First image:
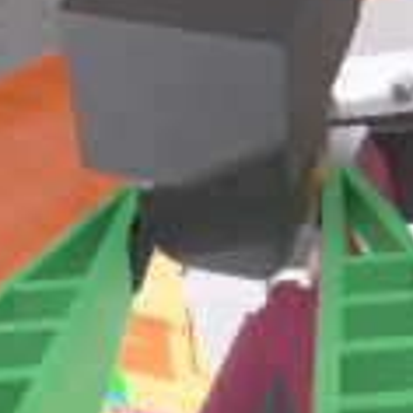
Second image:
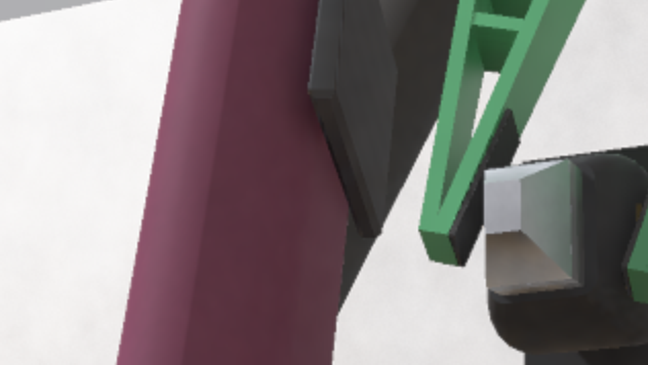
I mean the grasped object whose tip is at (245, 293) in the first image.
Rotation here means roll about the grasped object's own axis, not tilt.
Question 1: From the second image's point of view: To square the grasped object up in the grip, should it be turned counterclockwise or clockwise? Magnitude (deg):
clockwise, 15.7°
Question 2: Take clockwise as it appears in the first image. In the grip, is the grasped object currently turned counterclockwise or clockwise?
clockwise
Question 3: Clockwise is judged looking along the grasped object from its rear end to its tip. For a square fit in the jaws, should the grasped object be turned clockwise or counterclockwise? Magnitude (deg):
counterclockwise, 15.7°
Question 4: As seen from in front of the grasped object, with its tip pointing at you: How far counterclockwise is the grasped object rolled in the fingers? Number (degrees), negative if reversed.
15.7
